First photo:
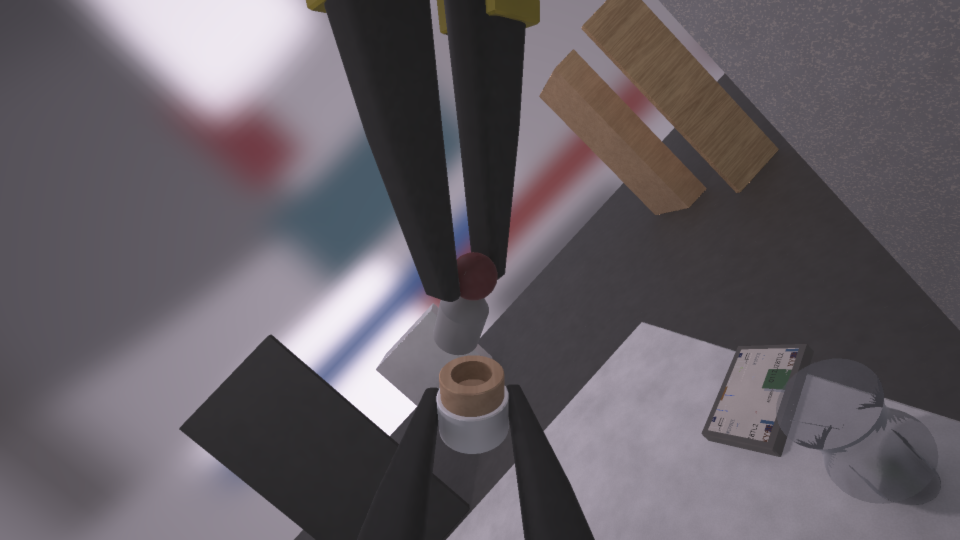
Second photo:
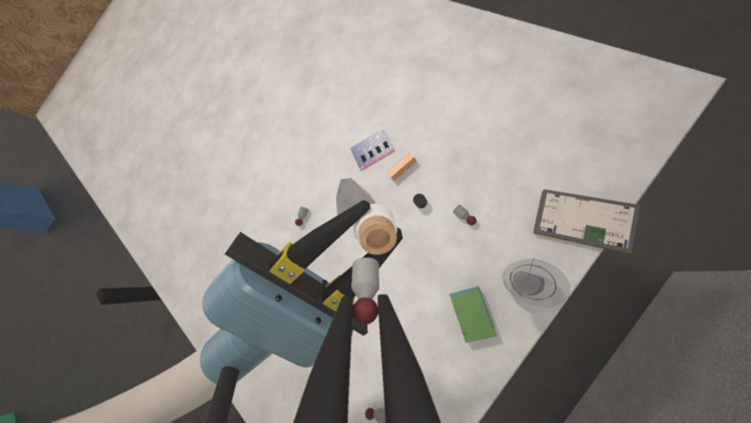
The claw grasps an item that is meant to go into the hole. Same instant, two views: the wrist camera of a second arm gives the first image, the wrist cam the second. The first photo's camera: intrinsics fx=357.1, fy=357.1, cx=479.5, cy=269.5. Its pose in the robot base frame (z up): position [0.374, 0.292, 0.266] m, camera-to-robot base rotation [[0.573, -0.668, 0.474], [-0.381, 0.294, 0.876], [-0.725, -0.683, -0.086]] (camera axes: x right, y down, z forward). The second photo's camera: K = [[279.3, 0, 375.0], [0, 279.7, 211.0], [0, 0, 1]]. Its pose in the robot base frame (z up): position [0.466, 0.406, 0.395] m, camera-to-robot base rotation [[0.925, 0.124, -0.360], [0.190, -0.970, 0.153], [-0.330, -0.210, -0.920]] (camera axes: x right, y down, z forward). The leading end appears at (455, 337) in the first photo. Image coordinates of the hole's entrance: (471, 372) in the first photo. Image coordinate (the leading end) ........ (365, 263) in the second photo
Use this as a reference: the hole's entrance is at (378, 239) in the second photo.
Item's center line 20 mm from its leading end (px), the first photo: (468, 292)
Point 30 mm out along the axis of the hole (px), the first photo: (468, 295)
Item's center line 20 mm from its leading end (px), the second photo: (365, 298)
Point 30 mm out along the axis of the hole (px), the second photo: (383, 270)
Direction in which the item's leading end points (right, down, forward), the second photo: [-0.02, -0.78, 0.62]
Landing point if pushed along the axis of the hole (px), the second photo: (364, 244)
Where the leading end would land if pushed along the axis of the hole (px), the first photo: (459, 388)
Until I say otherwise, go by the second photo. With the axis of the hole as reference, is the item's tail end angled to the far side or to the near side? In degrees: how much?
Far side, 24°
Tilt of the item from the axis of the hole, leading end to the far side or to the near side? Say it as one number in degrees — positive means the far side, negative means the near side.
-24
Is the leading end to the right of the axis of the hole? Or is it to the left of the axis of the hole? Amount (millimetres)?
Left, 9.0 mm
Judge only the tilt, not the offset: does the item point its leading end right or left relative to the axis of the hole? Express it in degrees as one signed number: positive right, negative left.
6
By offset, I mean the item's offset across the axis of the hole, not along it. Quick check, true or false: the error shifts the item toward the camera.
False
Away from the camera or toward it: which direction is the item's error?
Away from the camera.
